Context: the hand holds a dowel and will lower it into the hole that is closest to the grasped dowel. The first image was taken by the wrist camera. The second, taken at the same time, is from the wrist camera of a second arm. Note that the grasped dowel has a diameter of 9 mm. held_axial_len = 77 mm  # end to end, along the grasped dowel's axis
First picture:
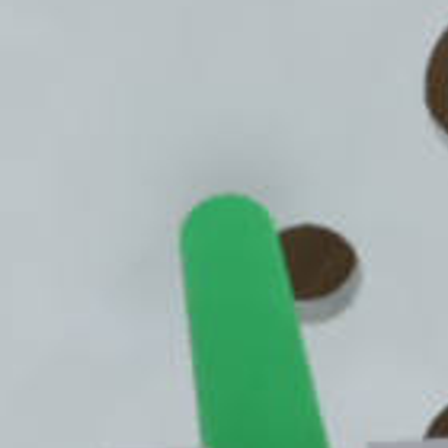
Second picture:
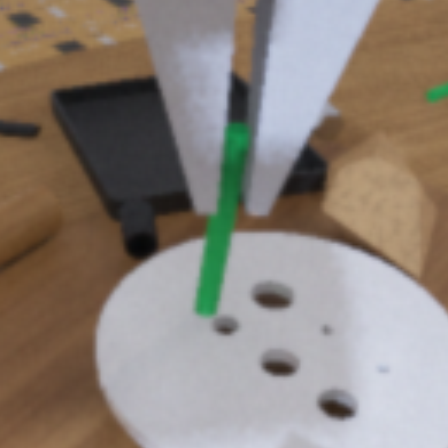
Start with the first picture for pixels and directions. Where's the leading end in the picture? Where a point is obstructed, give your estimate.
(227, 237)

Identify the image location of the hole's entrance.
(306, 276)

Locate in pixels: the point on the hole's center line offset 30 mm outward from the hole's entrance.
(317, 431)

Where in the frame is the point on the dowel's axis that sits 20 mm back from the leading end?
(243, 329)

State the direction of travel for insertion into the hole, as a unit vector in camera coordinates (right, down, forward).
[0.04, -0.29, 0.96]

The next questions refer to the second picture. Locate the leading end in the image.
(205, 310)

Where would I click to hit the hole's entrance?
(225, 324)

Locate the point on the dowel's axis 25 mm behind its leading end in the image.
(215, 256)

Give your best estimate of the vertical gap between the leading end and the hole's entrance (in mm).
2 mm

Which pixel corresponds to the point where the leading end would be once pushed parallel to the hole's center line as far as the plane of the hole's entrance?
(205, 315)

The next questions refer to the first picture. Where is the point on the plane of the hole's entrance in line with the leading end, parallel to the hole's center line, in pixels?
(227, 227)

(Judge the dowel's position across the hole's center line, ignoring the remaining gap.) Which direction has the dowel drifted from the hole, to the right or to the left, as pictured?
It has drifted to the left.

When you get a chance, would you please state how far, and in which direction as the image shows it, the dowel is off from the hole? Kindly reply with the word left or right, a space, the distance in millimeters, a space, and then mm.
left 7 mm

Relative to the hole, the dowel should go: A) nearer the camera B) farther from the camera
B

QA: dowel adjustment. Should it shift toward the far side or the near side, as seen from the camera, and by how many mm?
Far side, 5 mm

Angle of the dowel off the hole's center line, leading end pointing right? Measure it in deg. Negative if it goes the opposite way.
-5

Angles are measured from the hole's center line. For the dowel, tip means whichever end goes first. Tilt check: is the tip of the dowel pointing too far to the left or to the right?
left

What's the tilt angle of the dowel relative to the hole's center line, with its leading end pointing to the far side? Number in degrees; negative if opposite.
1
